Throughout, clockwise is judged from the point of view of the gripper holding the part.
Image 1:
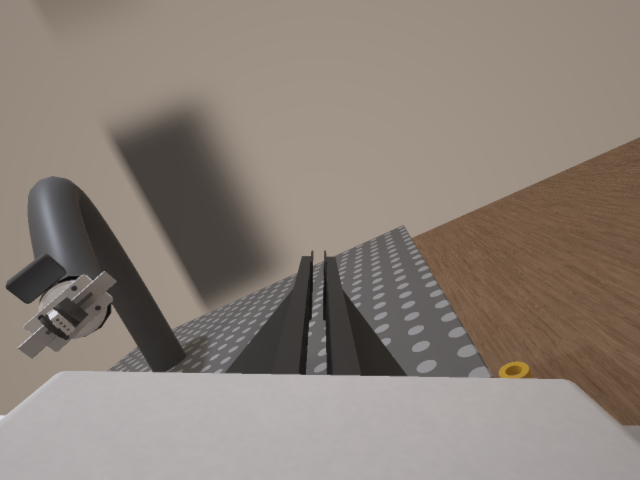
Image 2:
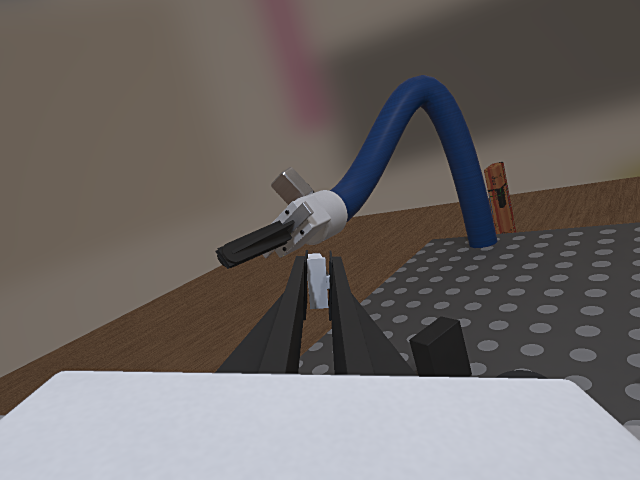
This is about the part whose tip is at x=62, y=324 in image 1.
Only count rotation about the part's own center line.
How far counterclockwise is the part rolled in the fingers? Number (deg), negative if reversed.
5

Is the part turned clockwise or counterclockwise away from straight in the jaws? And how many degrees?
Counterclockwise, 5°
